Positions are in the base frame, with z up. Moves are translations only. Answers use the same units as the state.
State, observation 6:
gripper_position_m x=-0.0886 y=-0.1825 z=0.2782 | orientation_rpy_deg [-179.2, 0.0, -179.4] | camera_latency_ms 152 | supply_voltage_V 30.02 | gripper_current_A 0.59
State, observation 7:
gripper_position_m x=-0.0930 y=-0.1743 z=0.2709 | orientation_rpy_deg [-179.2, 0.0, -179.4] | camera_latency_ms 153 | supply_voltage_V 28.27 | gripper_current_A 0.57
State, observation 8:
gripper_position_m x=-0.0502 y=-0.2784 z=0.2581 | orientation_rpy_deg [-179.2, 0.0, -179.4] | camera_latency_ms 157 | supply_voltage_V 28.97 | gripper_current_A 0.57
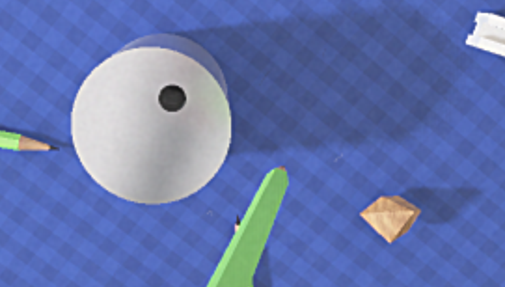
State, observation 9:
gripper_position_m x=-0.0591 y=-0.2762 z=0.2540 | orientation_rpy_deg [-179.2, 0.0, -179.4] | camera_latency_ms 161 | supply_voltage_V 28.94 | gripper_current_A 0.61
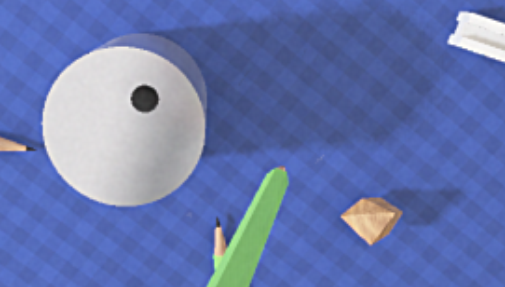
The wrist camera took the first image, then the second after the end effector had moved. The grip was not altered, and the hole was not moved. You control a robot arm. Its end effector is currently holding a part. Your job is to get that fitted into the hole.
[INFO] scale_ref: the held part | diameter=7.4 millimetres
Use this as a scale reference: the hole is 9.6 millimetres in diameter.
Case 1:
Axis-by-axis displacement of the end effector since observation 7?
x=0.0339 y=-0.1019 z=-0.0169
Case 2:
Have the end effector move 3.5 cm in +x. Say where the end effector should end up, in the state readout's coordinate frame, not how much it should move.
x=-0.0241 y=-0.2762 z=0.2540
